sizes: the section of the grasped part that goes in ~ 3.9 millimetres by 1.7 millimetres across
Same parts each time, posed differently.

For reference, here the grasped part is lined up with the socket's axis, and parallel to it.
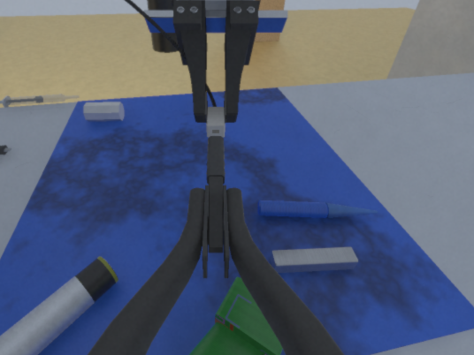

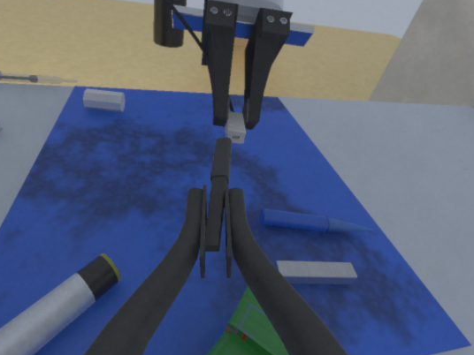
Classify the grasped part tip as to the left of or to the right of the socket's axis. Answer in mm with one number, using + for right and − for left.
-6.7

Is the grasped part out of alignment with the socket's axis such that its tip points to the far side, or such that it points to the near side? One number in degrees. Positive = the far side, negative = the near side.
2

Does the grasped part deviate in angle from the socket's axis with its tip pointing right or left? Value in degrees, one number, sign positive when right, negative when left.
5

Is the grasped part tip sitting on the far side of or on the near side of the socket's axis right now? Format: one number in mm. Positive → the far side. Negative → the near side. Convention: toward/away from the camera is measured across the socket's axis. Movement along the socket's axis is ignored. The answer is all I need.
-1.6

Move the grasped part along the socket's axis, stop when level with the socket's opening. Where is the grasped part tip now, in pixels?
(224, 136)

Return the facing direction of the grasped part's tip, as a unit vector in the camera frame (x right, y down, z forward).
[0.09, -0.56, 0.83]

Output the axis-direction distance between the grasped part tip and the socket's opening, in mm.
3.0

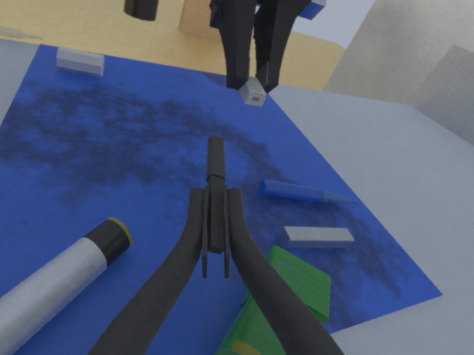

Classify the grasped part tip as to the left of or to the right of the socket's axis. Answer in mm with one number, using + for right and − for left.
-29.1

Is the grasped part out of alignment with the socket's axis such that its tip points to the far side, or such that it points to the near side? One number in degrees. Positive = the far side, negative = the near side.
4

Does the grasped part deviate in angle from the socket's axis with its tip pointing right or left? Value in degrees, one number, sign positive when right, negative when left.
6

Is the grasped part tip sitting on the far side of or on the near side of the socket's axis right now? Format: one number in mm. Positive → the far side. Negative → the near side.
9.1

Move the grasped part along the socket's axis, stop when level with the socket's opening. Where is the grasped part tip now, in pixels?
(213, 127)

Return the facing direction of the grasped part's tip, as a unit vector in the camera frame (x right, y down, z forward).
[0.00, -0.58, 0.81]

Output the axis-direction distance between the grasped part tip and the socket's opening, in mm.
9.5

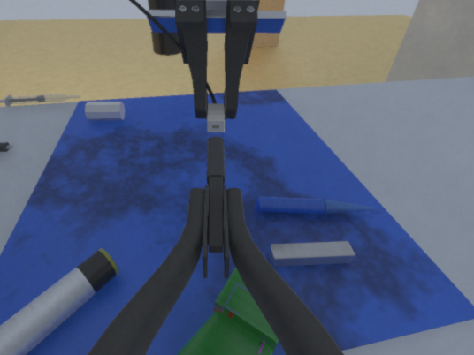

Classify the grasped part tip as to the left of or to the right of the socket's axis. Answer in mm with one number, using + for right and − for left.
0.0

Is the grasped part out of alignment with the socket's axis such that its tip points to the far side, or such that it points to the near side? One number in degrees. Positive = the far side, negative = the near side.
0

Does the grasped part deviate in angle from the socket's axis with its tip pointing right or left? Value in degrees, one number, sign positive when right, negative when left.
0

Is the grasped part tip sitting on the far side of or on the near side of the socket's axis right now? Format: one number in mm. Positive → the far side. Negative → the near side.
1.2

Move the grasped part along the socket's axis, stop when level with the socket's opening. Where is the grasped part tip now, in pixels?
(215, 128)

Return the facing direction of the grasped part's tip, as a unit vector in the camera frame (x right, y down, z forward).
[0.00, -0.57, 0.82]

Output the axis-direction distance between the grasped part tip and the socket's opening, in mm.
10.9
